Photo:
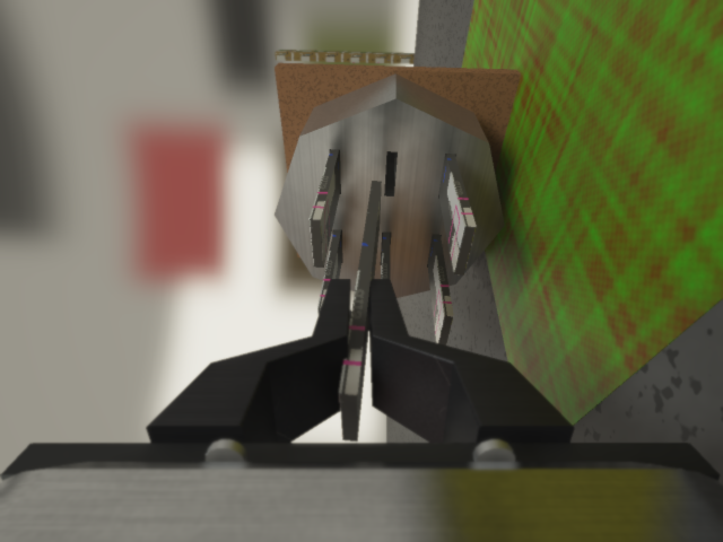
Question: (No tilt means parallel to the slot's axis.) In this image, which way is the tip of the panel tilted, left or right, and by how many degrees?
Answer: Right, 2 degrees

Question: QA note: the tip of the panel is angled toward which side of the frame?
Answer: Right

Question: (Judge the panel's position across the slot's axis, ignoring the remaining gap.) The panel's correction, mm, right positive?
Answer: 5.6 mm

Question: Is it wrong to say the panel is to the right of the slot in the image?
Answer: Yes
